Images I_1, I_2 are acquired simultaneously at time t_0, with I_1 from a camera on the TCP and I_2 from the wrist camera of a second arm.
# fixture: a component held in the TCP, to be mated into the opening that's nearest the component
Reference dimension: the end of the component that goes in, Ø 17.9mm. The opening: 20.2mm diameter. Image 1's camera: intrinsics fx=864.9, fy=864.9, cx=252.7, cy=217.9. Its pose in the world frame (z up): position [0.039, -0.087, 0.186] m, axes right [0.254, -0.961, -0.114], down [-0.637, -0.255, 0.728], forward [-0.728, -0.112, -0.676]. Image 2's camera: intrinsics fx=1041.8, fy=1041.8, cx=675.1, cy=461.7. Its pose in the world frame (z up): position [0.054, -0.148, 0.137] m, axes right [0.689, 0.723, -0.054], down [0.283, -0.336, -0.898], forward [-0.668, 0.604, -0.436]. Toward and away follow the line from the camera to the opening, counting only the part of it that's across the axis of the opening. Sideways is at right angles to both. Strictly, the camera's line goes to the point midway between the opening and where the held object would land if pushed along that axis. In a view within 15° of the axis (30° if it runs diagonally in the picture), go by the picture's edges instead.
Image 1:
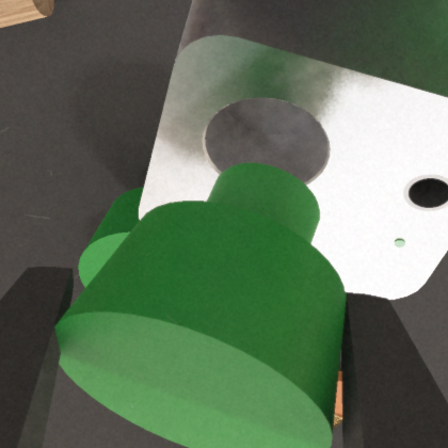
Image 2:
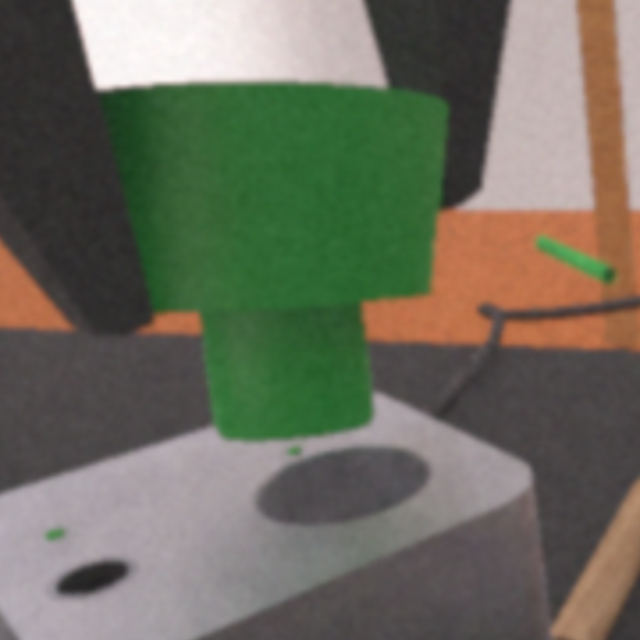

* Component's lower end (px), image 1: (268, 198)
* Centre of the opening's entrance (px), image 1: (265, 148)
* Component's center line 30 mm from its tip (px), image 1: (203, 358)
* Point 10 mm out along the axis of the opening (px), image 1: (259, 191)
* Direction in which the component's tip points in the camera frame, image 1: [0.32, -0.77, 0.55]
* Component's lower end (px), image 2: (297, 428)
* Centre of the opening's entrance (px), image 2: (344, 482)
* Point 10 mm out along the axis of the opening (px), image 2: (327, 406)
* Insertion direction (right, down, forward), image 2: [0.05, 0.90, 0.44]
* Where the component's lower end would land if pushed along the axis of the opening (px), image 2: (309, 479)
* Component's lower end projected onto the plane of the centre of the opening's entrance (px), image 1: (272, 169)
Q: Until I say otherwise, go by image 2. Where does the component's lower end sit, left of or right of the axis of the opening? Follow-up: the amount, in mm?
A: Left, 3.8 mm
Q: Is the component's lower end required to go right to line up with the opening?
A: Yes
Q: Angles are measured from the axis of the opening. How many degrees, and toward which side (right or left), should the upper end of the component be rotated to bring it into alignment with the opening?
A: 5.5° to the left
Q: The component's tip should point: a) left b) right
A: b
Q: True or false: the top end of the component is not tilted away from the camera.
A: False
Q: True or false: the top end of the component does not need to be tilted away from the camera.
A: True
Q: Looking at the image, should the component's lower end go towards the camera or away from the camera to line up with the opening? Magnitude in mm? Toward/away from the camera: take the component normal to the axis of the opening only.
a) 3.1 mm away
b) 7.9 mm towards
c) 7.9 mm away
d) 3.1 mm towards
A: d
